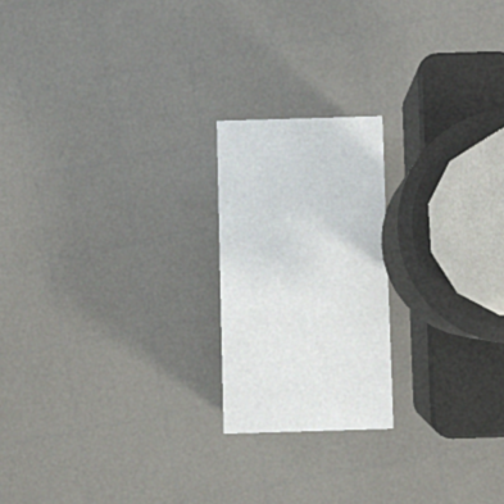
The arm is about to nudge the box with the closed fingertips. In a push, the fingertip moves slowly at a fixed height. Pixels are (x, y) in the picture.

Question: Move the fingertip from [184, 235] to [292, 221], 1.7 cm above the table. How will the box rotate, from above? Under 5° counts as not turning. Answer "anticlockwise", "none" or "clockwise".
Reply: clockwise
